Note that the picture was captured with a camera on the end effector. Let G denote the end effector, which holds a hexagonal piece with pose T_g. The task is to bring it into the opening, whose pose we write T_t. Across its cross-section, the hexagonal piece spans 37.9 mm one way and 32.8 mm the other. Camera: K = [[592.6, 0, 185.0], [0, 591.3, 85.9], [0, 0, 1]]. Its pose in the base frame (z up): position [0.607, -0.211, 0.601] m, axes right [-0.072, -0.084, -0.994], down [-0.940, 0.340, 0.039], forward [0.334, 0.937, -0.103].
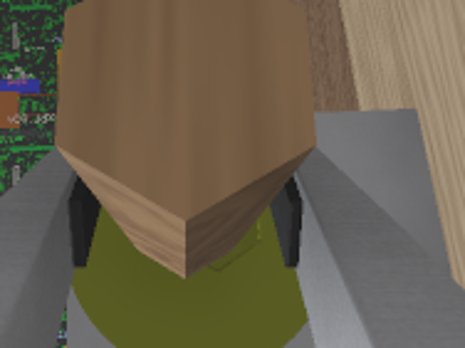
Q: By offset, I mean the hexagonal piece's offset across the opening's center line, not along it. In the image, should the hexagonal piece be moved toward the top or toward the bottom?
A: Top

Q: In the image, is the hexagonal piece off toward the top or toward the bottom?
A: Bottom

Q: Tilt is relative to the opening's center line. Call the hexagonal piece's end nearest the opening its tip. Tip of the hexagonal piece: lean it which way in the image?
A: Left

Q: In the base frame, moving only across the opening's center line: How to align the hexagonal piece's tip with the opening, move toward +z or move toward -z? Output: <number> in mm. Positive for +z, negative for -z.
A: -12

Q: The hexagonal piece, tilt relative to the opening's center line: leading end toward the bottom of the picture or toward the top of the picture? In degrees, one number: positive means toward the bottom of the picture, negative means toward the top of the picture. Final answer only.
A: +1

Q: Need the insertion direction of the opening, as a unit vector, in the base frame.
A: [0.00, 1.00, 0.00]

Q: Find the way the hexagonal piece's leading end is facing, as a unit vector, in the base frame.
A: [-0.02, 1.00, -0.08]

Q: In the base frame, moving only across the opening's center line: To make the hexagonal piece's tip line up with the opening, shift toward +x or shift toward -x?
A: +x

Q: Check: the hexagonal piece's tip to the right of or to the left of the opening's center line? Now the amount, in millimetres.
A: 11 mm left
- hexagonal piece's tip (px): (185, 223)
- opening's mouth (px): (213, 215)
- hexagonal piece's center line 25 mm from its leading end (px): (185, 212)
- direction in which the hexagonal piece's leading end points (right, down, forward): [0.00, 0.35, 0.94]
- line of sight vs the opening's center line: 11 degrees
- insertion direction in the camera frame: [-0.08, 0.34, 0.94]

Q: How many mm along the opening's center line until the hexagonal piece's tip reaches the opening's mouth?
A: Hard to tell when looking along the axis: roughly 5 to 29 mm. A side view would settle it.
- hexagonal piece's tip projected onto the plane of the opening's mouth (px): (183, 226)
